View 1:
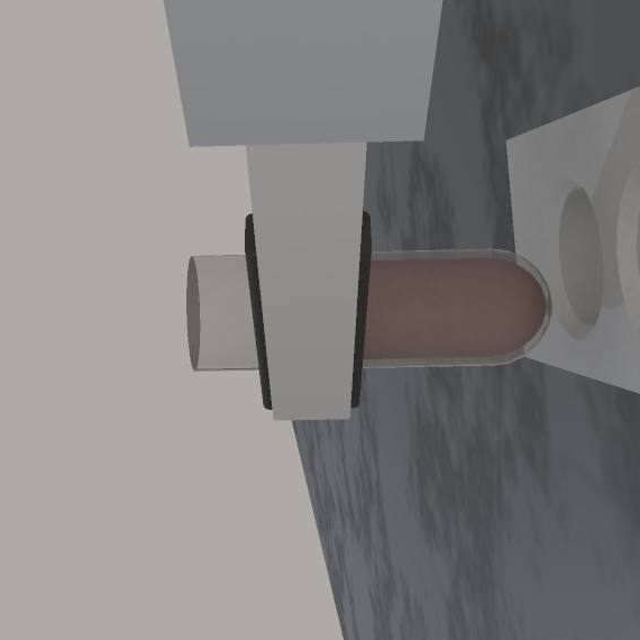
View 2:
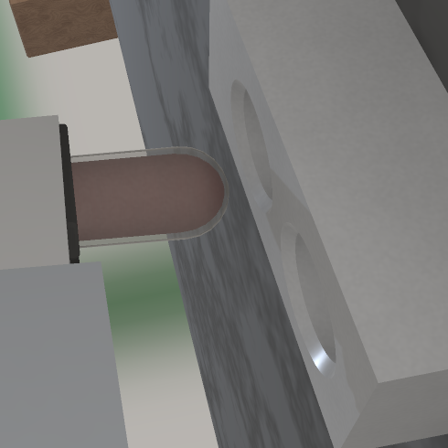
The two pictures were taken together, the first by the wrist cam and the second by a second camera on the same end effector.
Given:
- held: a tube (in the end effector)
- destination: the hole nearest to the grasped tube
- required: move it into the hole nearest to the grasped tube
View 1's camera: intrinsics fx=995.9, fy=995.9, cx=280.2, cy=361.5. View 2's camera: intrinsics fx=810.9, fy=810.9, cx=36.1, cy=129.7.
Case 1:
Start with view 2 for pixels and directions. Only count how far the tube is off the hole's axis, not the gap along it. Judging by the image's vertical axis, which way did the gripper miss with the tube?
Down
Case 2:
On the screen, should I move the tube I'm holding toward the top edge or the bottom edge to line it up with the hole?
top
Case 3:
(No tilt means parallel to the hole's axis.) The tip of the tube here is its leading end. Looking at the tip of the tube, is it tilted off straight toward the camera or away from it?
Away
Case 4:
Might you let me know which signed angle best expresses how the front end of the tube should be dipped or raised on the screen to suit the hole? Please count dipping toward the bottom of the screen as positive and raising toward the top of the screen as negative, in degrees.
-7°
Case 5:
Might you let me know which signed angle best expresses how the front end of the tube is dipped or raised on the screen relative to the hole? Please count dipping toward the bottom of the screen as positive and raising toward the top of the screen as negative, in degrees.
+7°
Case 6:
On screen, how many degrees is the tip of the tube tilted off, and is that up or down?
7°, down
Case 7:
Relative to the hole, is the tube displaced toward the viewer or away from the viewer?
Away from the viewer
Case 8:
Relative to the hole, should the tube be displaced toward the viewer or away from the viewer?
Toward the viewer
